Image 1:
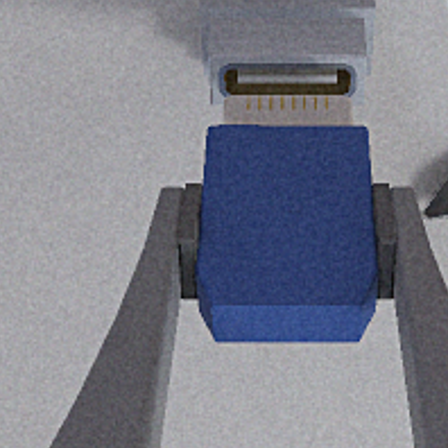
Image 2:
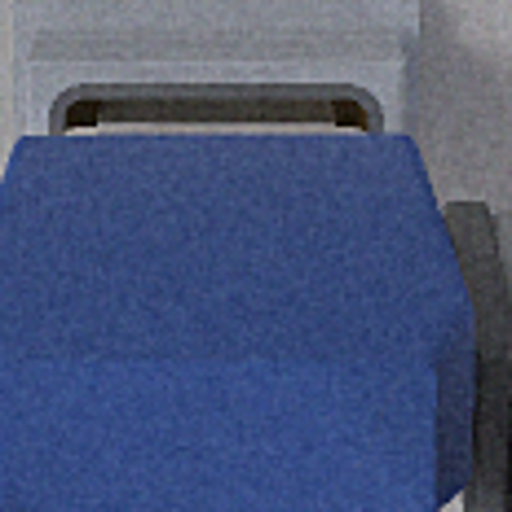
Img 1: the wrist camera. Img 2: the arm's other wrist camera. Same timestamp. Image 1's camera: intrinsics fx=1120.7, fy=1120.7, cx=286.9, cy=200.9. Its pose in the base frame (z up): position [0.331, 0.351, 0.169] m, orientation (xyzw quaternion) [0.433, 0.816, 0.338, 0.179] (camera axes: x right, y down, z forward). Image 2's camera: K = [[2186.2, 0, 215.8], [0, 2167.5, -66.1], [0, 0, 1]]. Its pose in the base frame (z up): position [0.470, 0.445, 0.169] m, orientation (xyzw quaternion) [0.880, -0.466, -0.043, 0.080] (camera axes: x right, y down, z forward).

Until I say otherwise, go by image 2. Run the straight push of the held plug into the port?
Yes. It's lined up and straight, so push it straight in.

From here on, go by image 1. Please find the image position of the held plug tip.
(287, 107)

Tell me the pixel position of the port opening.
(287, 81)

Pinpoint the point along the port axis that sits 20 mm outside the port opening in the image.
(287, 159)

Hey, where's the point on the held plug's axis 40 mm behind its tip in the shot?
(287, 284)

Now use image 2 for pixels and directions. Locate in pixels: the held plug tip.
(215, 165)

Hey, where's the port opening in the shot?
(216, 137)

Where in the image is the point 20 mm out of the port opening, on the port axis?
(215, 222)

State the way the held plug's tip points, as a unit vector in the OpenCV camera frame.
[0.00, -0.18, 0.98]

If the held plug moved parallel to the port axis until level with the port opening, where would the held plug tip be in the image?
(215, 138)

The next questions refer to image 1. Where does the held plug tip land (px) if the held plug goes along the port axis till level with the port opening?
(287, 81)

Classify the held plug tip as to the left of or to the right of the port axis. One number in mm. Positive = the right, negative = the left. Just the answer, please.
0
